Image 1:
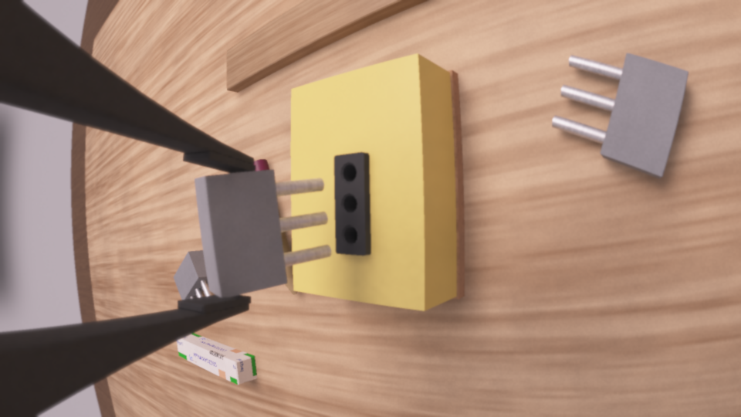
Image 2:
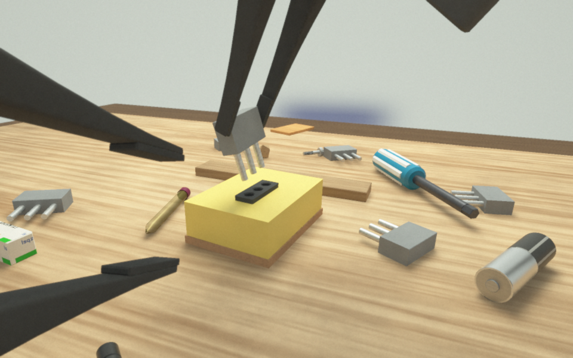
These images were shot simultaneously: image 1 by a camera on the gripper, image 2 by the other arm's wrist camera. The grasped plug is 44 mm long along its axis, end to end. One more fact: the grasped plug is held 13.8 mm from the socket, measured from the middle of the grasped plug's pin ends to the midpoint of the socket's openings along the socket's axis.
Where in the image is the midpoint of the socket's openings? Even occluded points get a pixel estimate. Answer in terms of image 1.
[349, 204]
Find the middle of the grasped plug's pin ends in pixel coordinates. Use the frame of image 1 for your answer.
[324, 217]
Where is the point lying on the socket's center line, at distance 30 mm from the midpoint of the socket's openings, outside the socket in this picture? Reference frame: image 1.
[290, 204]
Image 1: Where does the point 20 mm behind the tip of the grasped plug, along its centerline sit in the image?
[274, 226]
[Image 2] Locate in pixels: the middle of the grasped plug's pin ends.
[253, 173]
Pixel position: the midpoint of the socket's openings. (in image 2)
[257, 188]
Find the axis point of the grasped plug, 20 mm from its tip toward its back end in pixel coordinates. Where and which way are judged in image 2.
[245, 147]
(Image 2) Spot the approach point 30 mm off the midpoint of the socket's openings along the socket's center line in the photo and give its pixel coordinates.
[257, 149]
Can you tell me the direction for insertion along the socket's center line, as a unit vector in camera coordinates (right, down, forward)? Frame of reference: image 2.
[-0.02, 0.94, 0.34]
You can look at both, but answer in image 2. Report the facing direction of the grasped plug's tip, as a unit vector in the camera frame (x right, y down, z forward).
[0.25, 0.91, 0.31]
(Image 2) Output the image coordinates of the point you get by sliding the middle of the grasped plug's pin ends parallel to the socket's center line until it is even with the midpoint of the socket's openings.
[254, 191]
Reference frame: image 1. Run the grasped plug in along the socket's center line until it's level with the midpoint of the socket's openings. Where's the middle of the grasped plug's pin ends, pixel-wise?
[348, 216]
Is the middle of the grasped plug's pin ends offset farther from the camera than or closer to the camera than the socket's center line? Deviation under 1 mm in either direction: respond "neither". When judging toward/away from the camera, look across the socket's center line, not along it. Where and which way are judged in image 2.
Closer
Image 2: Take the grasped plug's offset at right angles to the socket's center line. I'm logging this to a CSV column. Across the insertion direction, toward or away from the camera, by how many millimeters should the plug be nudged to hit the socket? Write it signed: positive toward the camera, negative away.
-4.1
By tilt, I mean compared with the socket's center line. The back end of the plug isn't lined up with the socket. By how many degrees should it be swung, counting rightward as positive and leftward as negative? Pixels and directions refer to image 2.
+15.7°
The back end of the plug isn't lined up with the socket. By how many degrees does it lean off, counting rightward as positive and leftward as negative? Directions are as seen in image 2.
-15.7°
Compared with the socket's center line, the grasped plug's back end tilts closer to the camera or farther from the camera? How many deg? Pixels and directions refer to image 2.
2.1° farther
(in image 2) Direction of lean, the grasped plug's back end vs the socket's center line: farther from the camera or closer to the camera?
Farther
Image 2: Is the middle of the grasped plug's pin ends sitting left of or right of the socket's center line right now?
Left
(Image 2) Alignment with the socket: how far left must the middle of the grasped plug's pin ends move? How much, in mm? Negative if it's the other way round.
-2.8
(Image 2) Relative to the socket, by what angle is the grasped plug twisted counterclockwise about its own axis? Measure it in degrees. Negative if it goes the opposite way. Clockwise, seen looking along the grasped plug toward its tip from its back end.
0.0
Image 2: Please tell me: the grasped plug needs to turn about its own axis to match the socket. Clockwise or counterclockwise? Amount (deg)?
0.0°
